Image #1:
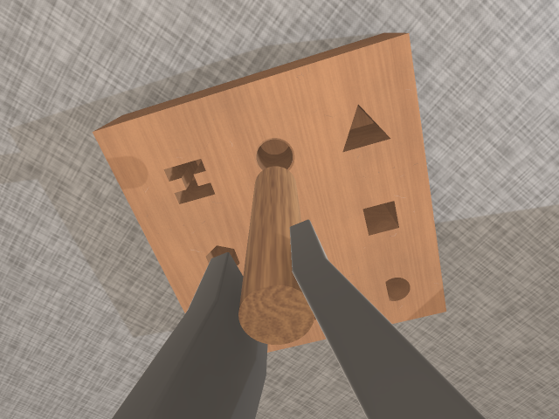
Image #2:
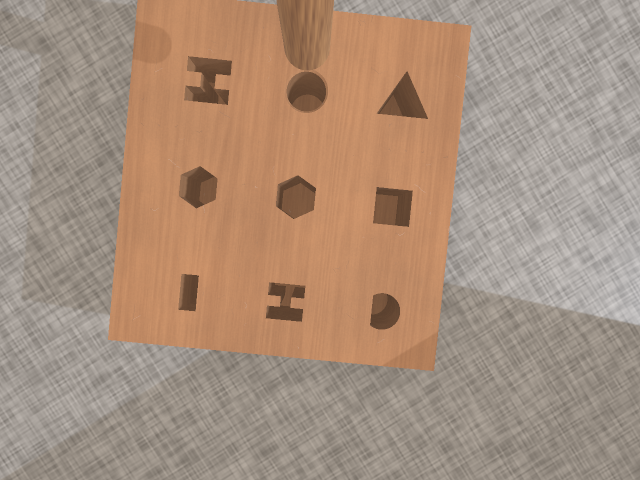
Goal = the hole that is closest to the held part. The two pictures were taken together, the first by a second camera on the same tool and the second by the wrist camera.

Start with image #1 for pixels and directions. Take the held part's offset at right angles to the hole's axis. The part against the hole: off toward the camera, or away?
toward the camera
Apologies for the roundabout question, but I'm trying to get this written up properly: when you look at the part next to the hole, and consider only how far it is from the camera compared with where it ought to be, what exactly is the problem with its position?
It's too close to the camera
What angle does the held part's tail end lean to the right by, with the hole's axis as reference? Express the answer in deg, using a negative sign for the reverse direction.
0
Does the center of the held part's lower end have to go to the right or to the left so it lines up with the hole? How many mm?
left, 0.4 mm
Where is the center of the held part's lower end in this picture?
(275,185)
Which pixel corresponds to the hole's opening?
(274,157)
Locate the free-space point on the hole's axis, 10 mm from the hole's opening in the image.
(274,164)
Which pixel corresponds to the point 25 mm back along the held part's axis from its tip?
(275,213)
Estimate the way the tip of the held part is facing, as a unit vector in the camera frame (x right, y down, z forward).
[-0.01, -0.43, 0.90]
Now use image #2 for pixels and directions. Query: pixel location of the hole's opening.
(306,90)
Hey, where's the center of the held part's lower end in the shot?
(307,47)
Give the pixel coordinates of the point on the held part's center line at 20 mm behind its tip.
(306,20)
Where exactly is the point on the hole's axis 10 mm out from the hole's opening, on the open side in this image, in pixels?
(305,83)
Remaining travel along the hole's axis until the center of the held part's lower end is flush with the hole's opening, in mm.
43.0 mm
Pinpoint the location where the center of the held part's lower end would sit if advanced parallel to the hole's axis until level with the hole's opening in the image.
(308,87)
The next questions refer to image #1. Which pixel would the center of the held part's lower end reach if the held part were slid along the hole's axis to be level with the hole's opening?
(275,153)
